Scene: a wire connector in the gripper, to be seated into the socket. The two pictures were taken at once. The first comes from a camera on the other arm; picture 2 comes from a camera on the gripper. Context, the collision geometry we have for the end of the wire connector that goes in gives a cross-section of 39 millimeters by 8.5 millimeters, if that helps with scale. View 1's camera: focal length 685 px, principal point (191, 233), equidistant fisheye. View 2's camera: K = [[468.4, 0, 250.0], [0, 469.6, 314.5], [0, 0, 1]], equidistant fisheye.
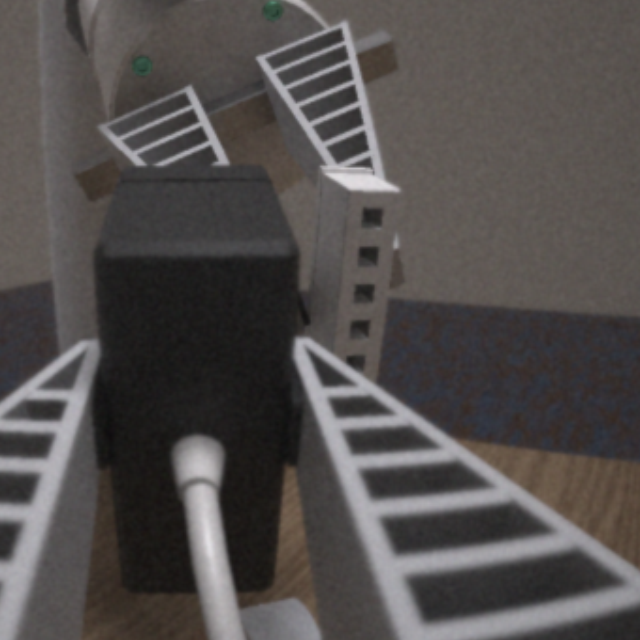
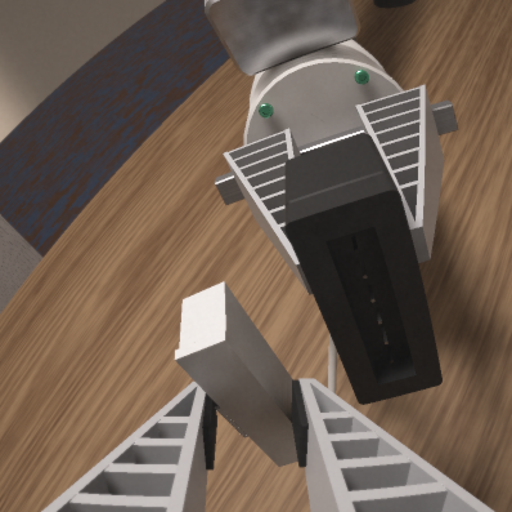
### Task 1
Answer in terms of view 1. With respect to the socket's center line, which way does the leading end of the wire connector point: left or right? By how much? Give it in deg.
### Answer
Right, 6.6°

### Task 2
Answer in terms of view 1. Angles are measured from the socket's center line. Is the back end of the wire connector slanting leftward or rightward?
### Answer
It slants leftward.

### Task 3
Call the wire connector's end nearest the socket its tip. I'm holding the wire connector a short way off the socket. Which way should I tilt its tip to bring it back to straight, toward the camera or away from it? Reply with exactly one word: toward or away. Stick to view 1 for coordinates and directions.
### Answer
away

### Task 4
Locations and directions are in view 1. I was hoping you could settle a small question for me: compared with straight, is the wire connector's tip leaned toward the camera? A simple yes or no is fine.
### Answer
Yes

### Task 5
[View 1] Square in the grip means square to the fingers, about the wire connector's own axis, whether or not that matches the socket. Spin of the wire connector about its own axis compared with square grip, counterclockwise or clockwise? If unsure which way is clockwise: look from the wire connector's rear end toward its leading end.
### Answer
Counterclockwise

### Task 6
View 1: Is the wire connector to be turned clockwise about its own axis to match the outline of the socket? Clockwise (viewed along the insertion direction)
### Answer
Yes

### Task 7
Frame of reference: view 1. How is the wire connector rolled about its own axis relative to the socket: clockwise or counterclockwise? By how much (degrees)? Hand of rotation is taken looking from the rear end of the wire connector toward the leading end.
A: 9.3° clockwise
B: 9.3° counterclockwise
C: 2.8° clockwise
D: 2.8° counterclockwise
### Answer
D
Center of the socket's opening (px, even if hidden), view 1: (194, 330)
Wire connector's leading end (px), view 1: (361, 312)
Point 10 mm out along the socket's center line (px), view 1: (194, 301)
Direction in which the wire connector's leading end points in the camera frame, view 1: [0.10, 0.26, -0.96]
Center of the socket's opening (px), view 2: (377, 316)
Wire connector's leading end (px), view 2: (252, 354)
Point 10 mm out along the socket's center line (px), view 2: (385, 353)
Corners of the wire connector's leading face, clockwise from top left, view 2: (182, 298), (224, 280), (306, 397), (272, 409)
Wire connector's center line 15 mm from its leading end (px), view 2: (257, 415)
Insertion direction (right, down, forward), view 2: [0.06, -0.64, 0.76]
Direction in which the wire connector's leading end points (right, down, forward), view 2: [-0.06, -0.68, 0.73]
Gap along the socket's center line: 2.4 mm
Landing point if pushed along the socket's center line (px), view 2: (252, 346)
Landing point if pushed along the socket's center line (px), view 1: (365, 319)

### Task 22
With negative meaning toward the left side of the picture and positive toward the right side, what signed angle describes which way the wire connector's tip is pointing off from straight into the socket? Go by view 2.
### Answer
-6.6°

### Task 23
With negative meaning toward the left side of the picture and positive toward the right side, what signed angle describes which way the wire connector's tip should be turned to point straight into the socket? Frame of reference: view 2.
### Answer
+6.6°
